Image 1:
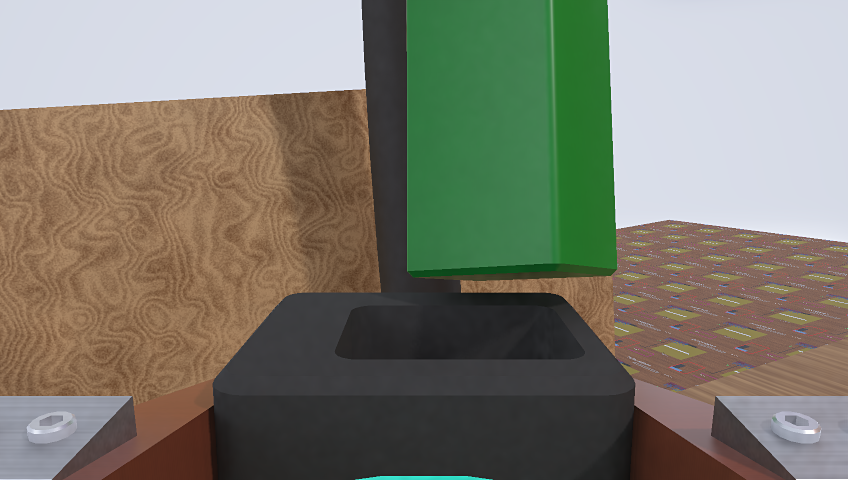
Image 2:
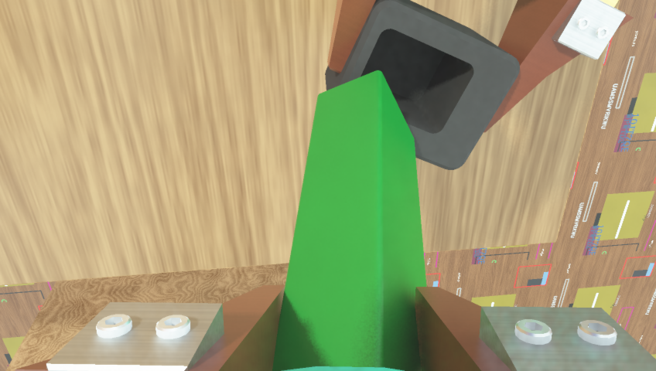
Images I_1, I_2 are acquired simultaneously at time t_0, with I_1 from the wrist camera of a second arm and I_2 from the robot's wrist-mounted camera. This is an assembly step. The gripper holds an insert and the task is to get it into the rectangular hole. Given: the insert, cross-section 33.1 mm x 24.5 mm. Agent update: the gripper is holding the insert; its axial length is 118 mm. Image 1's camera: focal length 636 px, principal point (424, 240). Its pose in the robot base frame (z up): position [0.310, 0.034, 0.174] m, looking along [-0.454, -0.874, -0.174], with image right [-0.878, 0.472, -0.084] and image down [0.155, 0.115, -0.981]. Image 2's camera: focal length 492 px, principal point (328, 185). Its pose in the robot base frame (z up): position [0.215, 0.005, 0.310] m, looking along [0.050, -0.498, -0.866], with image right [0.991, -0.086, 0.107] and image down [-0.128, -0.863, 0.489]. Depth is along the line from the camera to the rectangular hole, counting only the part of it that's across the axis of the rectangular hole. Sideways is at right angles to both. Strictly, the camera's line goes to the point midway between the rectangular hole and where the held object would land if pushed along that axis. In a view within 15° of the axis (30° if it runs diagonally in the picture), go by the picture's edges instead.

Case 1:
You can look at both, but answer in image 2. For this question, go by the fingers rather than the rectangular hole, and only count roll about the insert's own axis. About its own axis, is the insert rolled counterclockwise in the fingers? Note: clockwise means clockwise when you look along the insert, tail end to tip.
Yes
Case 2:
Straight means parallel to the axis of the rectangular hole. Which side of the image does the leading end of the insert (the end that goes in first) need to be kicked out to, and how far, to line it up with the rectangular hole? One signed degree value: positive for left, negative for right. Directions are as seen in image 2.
12°
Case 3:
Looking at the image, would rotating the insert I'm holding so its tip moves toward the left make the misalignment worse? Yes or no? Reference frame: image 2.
No
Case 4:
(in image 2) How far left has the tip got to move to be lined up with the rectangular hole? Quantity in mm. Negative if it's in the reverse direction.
-19.8
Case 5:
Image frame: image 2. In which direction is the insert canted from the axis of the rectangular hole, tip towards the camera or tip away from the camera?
Towards
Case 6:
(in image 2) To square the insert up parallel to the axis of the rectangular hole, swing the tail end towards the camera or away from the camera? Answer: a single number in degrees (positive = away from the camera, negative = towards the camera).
-11
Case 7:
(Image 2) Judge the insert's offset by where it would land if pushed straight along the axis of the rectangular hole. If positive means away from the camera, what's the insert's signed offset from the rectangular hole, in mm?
+2.3 mm
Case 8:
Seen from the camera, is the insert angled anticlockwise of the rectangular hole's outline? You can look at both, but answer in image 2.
No
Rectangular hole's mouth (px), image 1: (456, 328)
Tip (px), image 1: (510, 276)
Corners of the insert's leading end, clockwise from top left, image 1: (412, 277), (554, 271), (611, 276), (478, 281)
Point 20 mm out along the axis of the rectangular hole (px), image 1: (457, 209)
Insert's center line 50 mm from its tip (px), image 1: (506, 25)
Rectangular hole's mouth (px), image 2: (412, 83)
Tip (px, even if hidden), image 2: (367, 117)
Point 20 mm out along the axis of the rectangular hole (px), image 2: (423, 101)
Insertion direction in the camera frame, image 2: [-0.03, -0.47, 0.88]
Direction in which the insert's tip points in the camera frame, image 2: [0.08, -0.67, 0.73]
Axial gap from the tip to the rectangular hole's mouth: 5.1 mm
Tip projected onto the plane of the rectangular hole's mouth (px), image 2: (365, 112)
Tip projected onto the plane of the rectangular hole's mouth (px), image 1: (510, 302)
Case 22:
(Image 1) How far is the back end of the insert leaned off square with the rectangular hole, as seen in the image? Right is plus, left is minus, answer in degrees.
-2°
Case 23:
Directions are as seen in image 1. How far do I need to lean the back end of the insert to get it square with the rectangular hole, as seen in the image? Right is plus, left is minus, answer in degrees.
2°
